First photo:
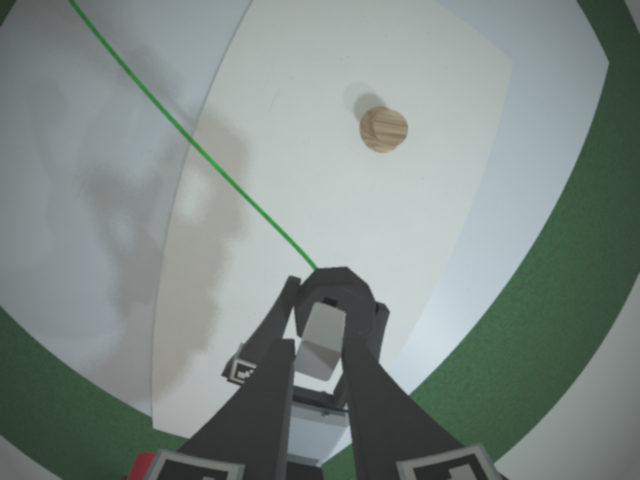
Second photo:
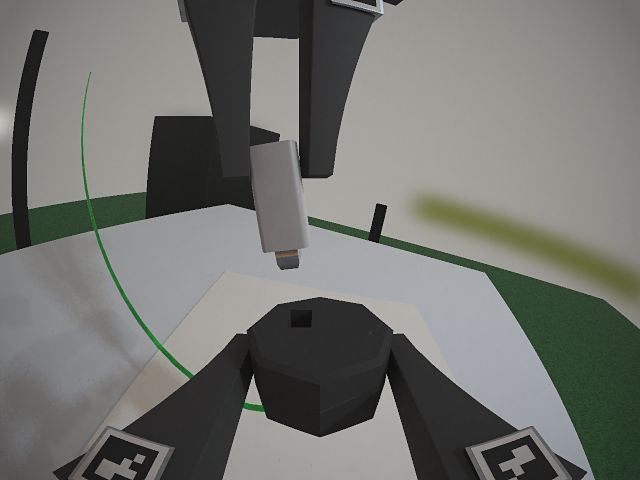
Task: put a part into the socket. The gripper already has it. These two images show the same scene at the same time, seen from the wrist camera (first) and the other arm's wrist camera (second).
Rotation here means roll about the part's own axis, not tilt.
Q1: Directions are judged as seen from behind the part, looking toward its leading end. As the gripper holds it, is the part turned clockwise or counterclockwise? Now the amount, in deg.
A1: 20° clockwise
